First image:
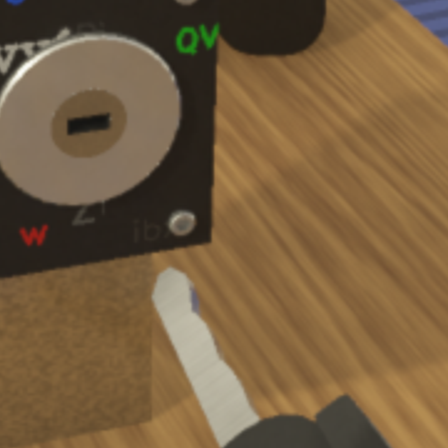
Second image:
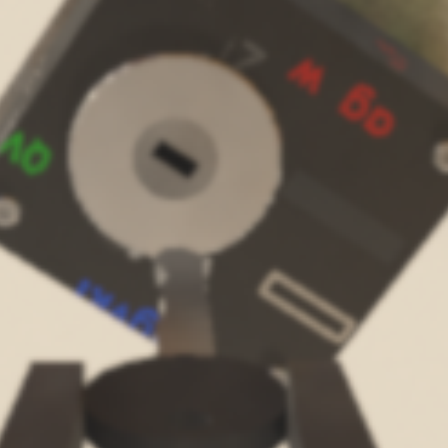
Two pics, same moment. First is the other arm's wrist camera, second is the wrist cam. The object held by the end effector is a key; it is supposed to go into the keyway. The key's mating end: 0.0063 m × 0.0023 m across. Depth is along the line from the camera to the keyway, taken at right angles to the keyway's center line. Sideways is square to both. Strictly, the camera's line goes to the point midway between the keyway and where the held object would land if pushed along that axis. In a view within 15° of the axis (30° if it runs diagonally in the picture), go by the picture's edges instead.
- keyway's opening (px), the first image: (88, 123)
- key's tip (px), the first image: (168, 276)
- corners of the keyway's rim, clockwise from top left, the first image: (67, 118), (110, 112), (110, 128), (67, 135)
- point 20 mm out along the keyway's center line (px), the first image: (124, 191)
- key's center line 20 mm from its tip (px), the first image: (212, 368)
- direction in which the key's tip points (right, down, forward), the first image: [-0.30, -0.49, 0.82]
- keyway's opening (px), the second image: (175, 159)
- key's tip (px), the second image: (174, 256)
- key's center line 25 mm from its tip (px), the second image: (180, 336)
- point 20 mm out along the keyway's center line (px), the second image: (174, 202)
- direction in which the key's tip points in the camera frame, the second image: [-0.03, -0.32, 0.95]
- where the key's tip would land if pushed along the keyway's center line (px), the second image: (175, 157)
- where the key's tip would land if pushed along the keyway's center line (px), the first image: (89, 125)
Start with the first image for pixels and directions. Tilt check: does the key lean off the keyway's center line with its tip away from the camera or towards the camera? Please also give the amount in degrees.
1° towards
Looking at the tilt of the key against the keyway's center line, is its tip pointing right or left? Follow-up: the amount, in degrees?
1° right
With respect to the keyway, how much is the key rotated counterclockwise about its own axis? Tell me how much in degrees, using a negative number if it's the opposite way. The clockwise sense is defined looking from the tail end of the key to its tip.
34
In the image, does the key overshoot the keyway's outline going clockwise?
No.
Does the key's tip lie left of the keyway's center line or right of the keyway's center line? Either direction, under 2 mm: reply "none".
none
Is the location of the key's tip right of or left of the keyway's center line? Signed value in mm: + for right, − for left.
0.0
